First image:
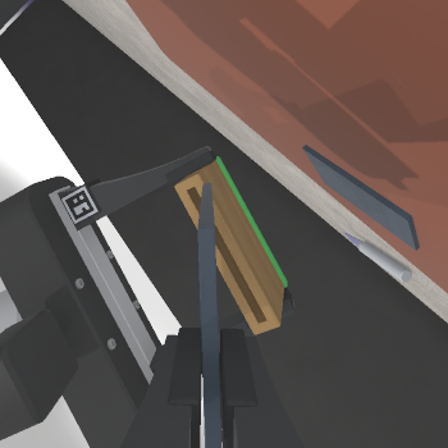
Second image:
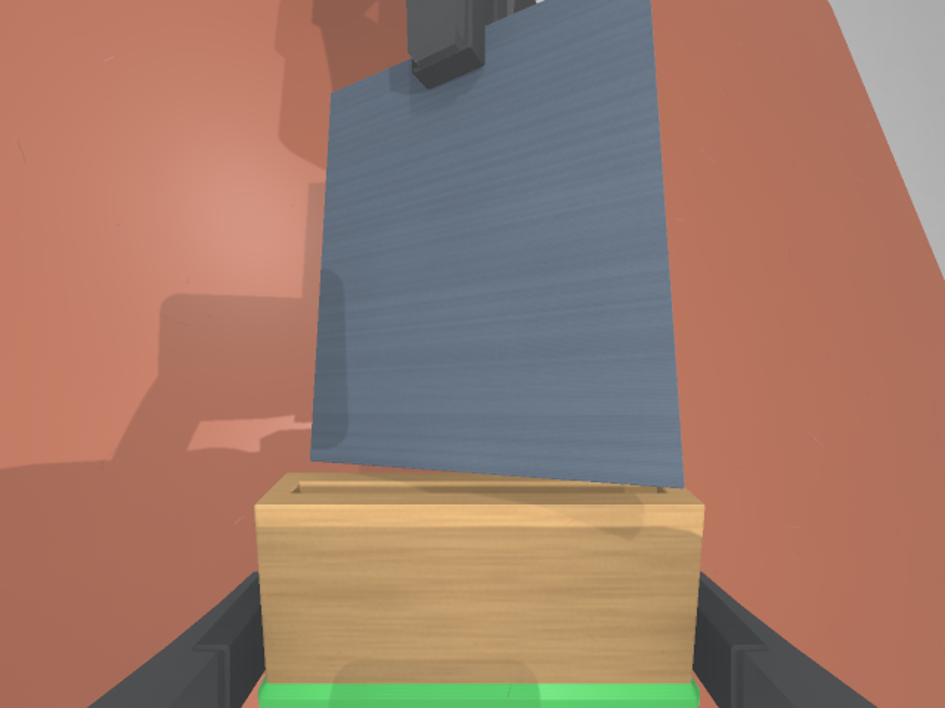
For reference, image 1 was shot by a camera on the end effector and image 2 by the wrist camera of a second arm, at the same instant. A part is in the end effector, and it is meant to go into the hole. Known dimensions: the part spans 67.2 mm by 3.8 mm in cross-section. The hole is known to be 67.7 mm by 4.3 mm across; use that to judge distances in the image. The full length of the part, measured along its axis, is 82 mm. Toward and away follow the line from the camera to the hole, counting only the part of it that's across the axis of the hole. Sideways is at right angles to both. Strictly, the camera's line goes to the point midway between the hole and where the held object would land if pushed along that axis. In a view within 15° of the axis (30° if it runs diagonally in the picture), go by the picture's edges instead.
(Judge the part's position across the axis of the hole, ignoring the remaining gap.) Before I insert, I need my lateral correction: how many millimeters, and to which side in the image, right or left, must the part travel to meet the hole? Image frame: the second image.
3 mm, right
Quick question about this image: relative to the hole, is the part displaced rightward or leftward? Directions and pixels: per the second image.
It's displaced leftward.
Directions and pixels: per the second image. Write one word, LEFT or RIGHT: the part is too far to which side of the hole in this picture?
LEFT
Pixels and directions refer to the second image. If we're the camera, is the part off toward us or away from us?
toward us
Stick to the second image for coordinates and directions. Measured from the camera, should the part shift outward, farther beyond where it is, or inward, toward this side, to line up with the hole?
Outward
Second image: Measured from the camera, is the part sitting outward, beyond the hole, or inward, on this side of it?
Inward
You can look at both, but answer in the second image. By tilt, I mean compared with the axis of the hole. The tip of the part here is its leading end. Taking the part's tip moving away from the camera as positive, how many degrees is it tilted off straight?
-16°
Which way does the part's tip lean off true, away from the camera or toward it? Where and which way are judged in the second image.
Toward
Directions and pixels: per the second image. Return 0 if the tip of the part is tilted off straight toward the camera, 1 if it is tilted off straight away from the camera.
0
